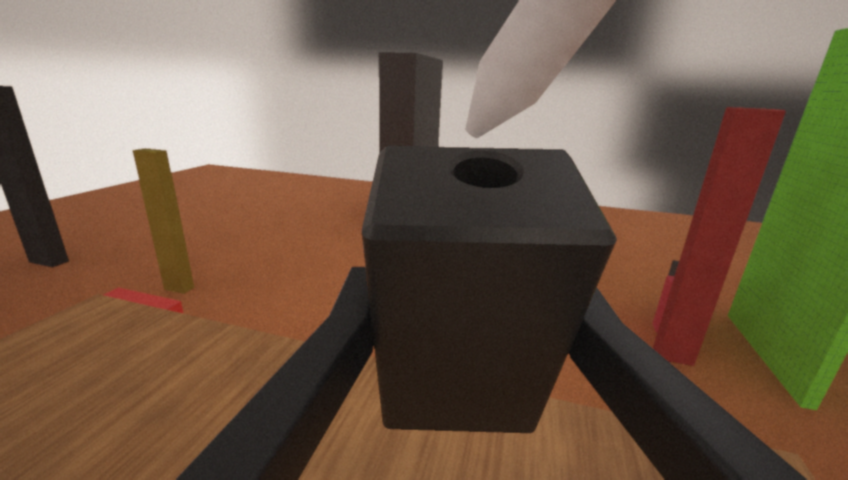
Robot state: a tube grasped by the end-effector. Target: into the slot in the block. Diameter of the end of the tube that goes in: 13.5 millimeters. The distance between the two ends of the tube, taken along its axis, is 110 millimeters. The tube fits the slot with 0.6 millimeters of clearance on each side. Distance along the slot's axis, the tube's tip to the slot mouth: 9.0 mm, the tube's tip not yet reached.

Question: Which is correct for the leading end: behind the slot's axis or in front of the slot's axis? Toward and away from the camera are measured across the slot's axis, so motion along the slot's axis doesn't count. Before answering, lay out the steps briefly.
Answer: Leading end at (471, 133), slot at (485, 168)
Gap along the axis ≈ 9.0 mm
Pushed straight in, it lands at (467, 171)
Its miss has a component of 5.0 px toward the viewer
Scale that way ≈ 2.21 px/mm
Offset = 5.0 / 2.21 = 2.3 mm
=> in front
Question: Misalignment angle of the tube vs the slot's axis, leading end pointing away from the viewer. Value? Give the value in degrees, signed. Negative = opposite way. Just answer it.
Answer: -7
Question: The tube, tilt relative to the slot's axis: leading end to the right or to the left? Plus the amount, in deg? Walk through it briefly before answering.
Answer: Leading end at (471, 133)
20 mm back along its center line: (535, 44)
If it were straight, that would be at (482, 27)
The difference has a component of 55.7 px to the right
At about 5.63 px/mm, that's 55.7 / 5.63 = 9.9 mm
Its rear end leans asin(9.9 / 20) = 30° that way, so its leading end points to the left
=> left, 30 deg
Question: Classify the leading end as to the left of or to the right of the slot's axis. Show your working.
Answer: Leading end at (471, 133), slot at (485, 168)
Gap along the axis ≈ 9.0 mm
Pushed straight in, it lands at (467, 171)
Its miss has a component of 17.5 px to the left
Scale that way ≈ 4.46 px/mm
Offset = 17.5 / 4.46 = 3.9 mm
=> left
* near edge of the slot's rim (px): (484, 184)
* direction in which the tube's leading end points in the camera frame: [-0.51, 0.68, 0.53]
